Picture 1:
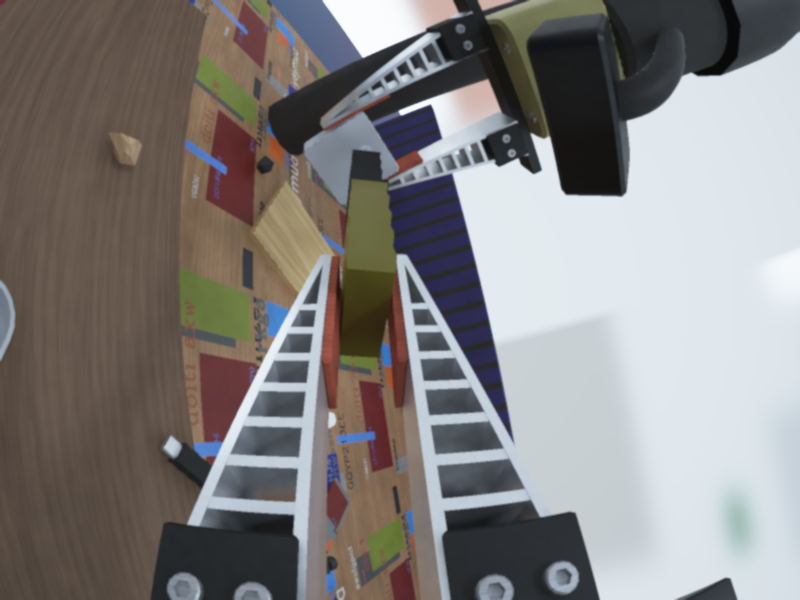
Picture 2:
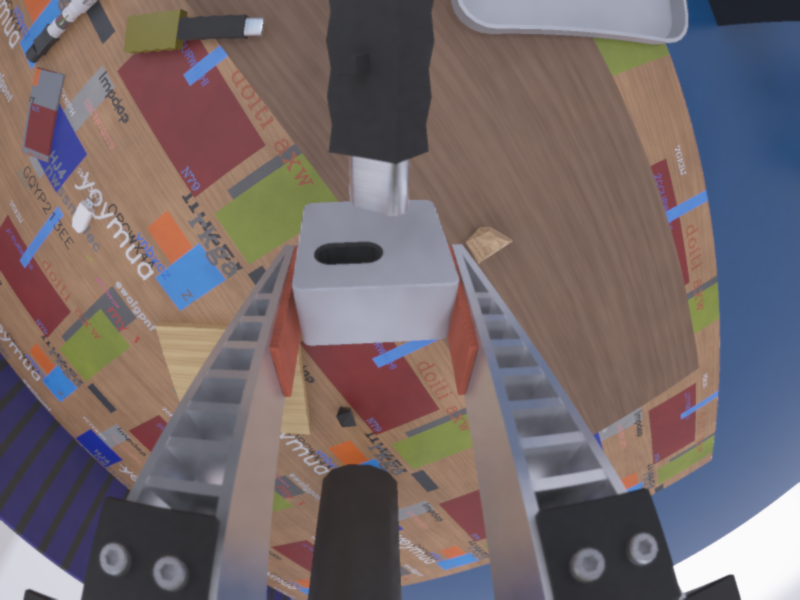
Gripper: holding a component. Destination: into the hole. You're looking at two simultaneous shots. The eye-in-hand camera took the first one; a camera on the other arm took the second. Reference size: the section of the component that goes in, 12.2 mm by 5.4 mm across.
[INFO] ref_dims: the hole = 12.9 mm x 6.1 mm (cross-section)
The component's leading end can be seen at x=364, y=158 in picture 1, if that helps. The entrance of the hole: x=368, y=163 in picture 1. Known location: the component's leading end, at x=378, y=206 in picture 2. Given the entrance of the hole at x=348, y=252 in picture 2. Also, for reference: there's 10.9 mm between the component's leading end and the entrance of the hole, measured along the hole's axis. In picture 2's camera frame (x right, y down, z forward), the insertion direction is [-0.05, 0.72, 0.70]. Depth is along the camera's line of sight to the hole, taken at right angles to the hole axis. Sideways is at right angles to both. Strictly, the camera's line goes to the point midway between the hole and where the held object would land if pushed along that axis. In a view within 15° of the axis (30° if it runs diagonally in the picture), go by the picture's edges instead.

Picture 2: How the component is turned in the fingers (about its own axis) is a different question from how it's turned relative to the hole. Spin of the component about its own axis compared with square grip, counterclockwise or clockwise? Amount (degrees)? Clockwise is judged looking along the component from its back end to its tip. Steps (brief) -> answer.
Across its tip, its midline runs from x=354, y=200 to x=404, y=213
Square in the fingers, that would run from x=352, y=201 to x=406, y=212
So it's rolled about 6° clockwise
=> 6° clockwise
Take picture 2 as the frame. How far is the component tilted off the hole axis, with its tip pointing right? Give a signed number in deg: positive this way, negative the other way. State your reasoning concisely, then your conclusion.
Tip at x=378, y=206
30 mm back along its center line: x=380, y=43
If it were straight, that would be at x=382, y=45
The difference has a component of 0.9 px left
At about 6.29 px/mm, that's 0.9 / 6.29 = 0.1 mm
Its back end leans asin(0.1 / 30) = 0° that way
=> 0
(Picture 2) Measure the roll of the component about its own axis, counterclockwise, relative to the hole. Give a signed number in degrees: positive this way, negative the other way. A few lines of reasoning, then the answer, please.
Across its tip, its midline runs from x=354, y=200 to x=404, y=213
Matched to the hole, that would run from x=348, y=207 to x=408, y=205
So it's rolled about 39° clockwise
=> -39
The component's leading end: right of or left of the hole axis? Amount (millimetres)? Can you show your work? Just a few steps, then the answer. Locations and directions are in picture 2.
Tip at x=378, y=206, hole at x=348, y=252
Gap along the axis ≈ 10.9 mm
Pushed straight in, it lands at x=377, y=252
Its miss has a component of 29.3 px right
Scale that way ≈ 4.9 px/mm
Offset = 29.3 / 4.9 = 6.0 mm
=> 6.0 mm right
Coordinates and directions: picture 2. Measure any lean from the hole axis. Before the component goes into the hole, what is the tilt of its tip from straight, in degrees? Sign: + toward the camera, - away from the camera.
+9°
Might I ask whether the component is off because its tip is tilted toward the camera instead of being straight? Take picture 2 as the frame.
Yes
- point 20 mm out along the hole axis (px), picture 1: x=374, y=176
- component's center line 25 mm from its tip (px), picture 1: x=364, y=181
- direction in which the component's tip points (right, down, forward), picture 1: [-0.07, -0.64, 0.77]
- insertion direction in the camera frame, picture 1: [-0.20, -0.57, 0.80]
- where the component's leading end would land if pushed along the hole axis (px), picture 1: x=361, y=152
